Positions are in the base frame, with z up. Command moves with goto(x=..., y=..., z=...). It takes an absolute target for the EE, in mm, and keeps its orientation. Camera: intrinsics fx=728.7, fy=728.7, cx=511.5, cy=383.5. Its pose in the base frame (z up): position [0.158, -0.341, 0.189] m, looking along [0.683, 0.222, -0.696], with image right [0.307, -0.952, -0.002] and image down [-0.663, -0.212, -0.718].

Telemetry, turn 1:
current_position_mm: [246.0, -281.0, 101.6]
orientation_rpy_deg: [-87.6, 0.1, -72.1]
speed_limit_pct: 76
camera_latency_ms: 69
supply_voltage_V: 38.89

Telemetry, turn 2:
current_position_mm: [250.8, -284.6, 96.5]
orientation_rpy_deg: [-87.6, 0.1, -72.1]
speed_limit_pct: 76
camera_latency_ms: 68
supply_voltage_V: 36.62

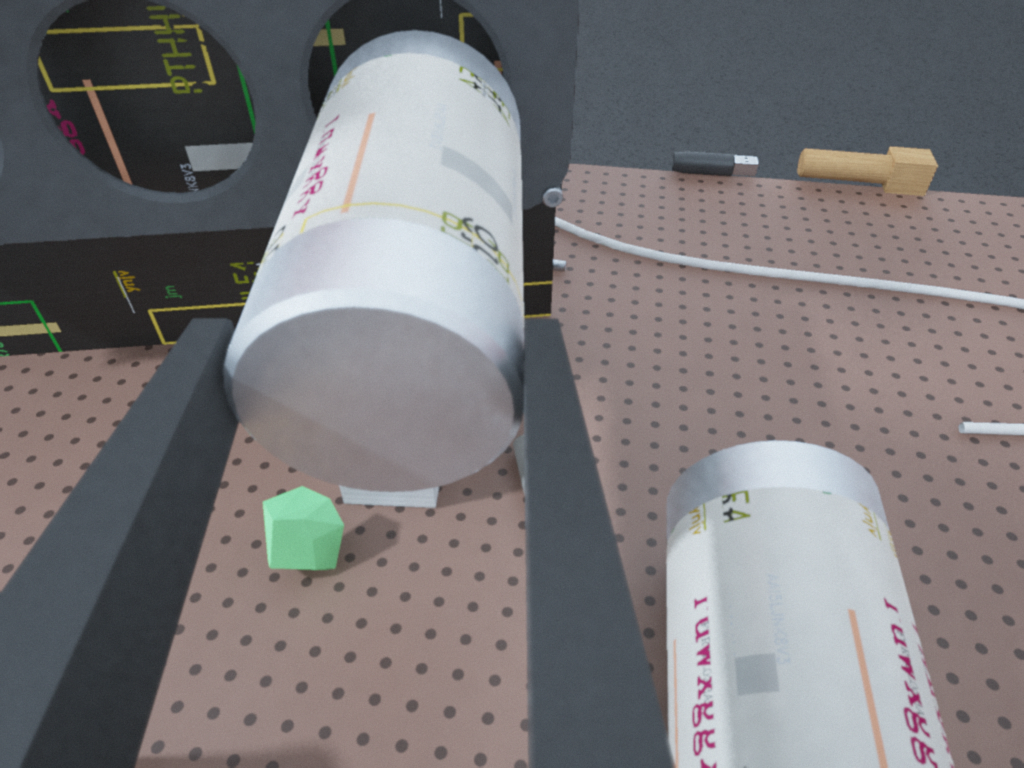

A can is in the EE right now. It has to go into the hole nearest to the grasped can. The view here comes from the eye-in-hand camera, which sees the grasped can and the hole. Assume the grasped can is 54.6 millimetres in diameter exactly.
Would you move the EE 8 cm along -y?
goto(x=250.8, y=-364.6, z=96.5)
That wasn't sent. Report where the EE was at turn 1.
[246.0, -281.0, 101.6]
